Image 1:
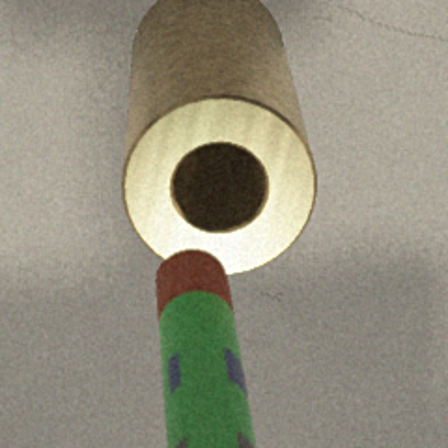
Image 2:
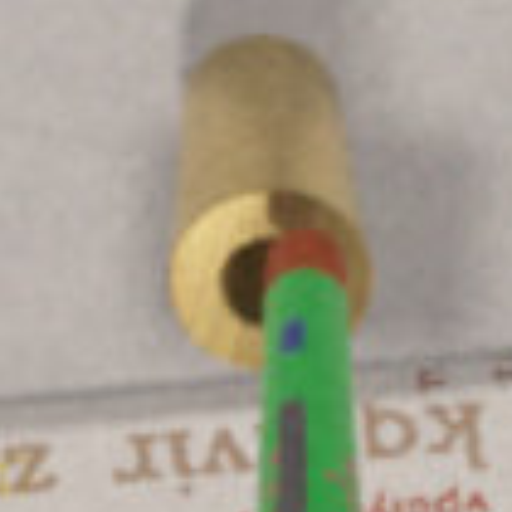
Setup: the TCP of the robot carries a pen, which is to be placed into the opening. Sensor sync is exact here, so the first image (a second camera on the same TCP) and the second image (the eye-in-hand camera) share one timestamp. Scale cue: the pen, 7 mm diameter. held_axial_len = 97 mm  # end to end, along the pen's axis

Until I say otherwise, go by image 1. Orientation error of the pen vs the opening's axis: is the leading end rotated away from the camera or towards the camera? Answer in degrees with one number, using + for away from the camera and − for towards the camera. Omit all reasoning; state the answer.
-2
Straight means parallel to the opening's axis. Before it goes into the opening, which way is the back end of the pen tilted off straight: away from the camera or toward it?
The back end is tilted 2° away from the camera.
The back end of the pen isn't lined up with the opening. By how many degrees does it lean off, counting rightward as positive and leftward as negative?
+2°
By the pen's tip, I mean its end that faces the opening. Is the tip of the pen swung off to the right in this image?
No.
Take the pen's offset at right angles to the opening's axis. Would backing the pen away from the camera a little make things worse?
Yes
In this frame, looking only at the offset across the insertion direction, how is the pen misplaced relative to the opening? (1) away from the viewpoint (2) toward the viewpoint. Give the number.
1
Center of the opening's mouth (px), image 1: [219, 188]
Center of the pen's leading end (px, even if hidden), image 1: [191, 275]
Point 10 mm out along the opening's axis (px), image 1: [223, 228]
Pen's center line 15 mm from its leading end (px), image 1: [200, 355]
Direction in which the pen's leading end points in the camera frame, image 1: [-0.05, -0.37, 0.93]
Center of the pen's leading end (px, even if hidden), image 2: [306, 259]
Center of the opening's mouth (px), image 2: [270, 283]
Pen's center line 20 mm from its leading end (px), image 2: [307, 365]
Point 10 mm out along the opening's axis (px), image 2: [272, 335]
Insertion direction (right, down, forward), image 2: [0.02, -0.30, 0.95]
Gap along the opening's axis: 7 mm
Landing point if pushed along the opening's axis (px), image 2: [302, 225]
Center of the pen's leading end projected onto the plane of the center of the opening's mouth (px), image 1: [189, 244]
